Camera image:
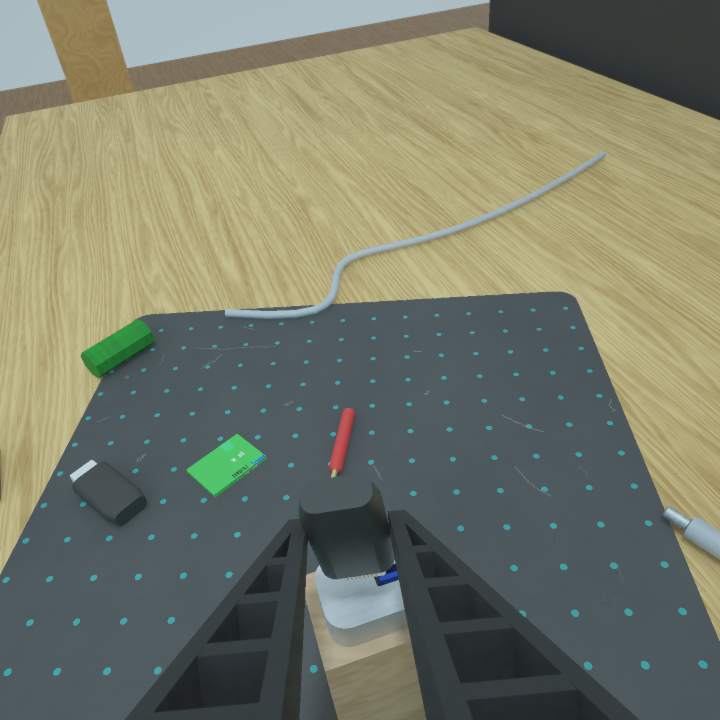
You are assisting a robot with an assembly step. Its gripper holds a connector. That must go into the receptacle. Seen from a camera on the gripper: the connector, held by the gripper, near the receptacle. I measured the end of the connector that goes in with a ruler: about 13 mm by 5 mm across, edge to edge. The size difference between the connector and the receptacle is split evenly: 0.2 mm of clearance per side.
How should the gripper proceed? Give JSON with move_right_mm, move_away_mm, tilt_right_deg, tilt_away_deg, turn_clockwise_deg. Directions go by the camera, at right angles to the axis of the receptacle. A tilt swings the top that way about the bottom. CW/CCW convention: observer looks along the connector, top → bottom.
{"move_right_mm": 9.7, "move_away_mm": 2.4, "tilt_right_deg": 4, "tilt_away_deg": 8, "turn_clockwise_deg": -13}
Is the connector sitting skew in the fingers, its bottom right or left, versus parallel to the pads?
Right
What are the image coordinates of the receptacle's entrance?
(396, 571)
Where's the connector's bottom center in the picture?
(361, 570)
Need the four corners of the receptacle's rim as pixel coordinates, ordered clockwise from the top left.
(371, 571), (415, 556), (421, 572), (377, 587)
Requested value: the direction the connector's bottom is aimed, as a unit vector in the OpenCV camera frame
[0.14, 0.66, 0.74]
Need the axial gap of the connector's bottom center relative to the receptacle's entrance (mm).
6.8
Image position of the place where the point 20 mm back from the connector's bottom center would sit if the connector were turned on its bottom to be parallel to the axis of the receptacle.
(355, 526)
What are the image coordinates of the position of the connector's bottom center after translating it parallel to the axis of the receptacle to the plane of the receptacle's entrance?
(363, 583)
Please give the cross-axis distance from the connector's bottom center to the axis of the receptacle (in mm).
10.0
